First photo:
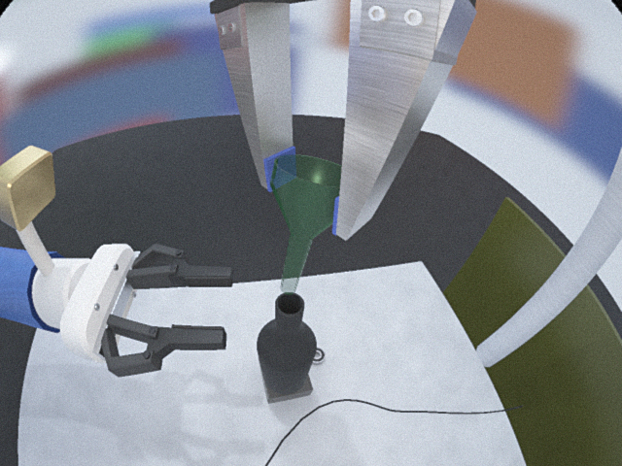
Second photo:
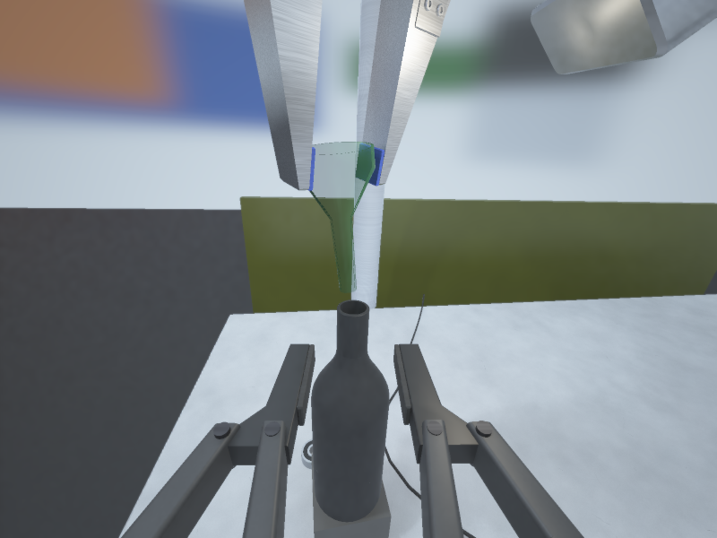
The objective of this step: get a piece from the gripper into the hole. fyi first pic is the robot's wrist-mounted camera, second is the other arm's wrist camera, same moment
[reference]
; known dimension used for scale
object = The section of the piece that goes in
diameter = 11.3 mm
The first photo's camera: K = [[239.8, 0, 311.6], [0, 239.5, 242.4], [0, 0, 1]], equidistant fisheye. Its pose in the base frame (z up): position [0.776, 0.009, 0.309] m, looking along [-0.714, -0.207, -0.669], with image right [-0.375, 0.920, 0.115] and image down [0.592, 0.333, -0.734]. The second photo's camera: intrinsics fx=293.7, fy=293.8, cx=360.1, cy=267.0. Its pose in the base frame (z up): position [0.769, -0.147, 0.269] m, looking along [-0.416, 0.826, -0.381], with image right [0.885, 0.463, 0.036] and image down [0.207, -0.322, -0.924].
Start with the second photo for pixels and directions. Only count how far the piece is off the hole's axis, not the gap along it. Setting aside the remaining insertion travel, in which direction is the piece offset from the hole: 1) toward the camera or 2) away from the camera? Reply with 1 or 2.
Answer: 1
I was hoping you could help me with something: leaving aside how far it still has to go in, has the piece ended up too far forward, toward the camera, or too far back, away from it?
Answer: forward
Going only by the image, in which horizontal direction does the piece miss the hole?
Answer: Leftward
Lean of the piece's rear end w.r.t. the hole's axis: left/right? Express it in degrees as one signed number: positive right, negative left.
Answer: -7
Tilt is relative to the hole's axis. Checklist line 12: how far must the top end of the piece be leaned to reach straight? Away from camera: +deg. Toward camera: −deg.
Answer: -8°
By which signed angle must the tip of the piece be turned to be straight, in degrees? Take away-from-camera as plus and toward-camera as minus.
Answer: +8°
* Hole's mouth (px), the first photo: x=289, y=303
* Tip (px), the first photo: x=288, y=288
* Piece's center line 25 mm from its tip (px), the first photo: x=296, y=255
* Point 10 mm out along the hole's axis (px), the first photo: x=290, y=294
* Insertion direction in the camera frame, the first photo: [-0.12, 0.73, 0.67]
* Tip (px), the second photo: x=348, y=290
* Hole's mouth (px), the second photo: x=353, y=307
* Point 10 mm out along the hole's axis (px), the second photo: x=353, y=291
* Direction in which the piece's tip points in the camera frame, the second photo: [0.08, 0.96, 0.25]
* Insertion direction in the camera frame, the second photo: [-0.04, 0.92, 0.38]
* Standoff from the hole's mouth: 11 mm
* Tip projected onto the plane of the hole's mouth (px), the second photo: x=347, y=308
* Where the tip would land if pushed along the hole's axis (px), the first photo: x=287, y=299
